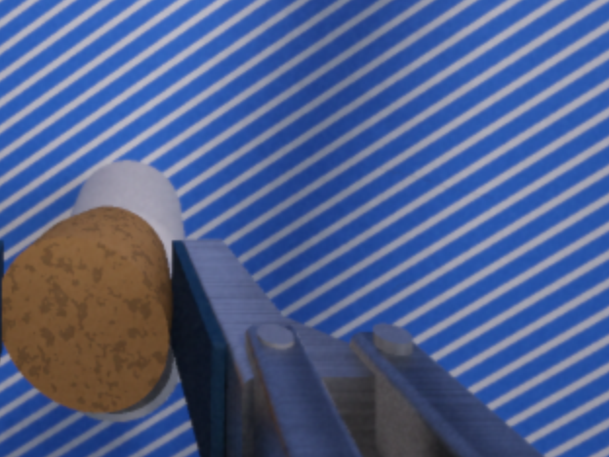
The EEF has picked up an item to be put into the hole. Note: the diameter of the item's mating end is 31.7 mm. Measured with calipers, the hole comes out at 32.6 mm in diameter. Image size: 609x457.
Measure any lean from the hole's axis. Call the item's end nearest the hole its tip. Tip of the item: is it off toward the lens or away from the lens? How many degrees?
Toward the lens, 3.8°

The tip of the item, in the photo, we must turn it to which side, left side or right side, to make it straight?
left

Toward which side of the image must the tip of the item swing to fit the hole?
Left

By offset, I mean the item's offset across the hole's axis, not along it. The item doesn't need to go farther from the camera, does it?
Yes, it does.
